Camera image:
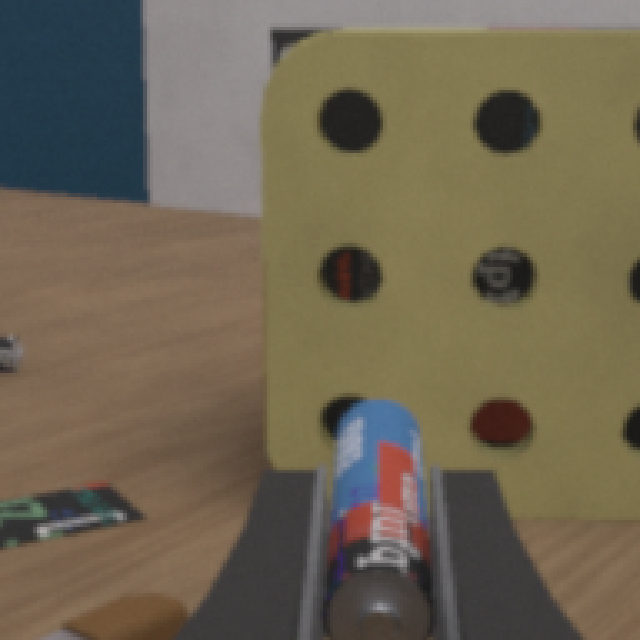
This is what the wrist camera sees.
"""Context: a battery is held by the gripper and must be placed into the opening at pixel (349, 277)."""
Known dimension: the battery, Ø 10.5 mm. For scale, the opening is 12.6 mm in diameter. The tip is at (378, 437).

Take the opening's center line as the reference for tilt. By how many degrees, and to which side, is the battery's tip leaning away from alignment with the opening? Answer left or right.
3.4 degrees, left
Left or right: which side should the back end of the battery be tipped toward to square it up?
Left
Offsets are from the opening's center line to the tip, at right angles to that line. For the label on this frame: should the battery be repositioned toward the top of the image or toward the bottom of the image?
Top
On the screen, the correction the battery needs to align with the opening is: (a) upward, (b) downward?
(a) upward
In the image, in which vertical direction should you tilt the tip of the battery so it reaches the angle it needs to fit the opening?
Down
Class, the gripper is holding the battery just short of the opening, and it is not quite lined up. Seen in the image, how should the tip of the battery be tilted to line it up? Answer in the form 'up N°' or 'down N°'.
down 4.0°
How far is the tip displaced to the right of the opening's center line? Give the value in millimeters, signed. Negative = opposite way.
10.5
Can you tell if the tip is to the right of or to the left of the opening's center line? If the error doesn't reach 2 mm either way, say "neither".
right
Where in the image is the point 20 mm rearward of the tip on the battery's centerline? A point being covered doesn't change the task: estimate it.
(378, 505)
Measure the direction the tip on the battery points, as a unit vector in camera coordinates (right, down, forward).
[0.00, -0.25, 0.97]
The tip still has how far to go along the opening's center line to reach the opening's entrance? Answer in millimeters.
Hard to tell when looking along the axis: roughly 72 to 97 mm. A look from the side would help.
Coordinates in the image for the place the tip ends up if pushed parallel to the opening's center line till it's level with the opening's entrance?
(405, 301)
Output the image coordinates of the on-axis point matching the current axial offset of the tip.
(295, 401)
